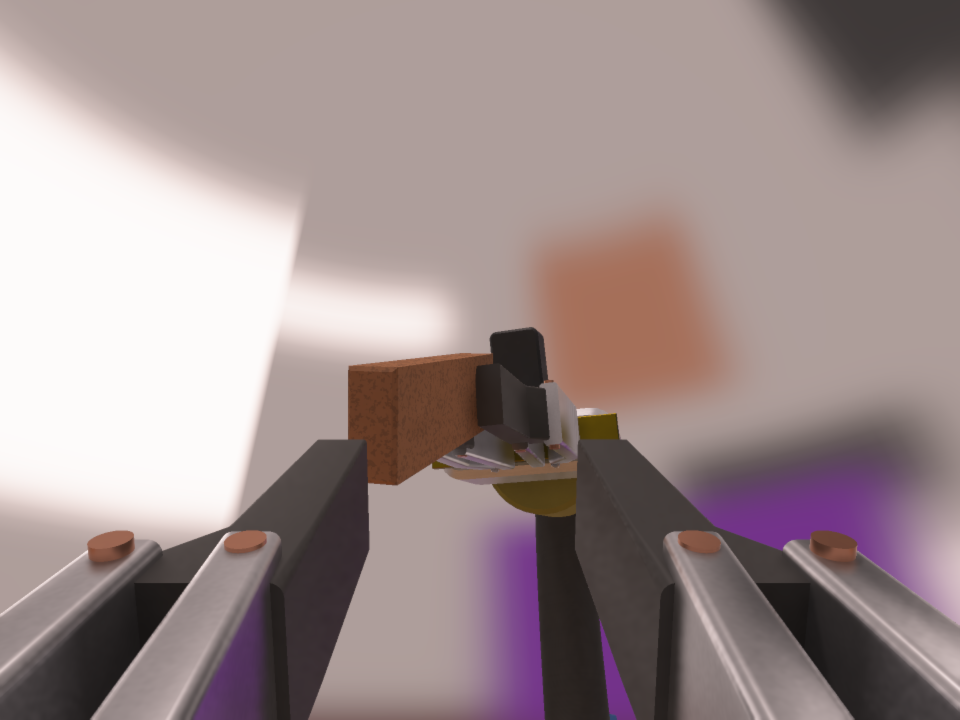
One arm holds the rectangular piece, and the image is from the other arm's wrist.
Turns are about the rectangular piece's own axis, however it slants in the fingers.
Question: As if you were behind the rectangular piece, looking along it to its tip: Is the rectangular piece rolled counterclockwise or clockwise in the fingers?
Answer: Counterclockwise
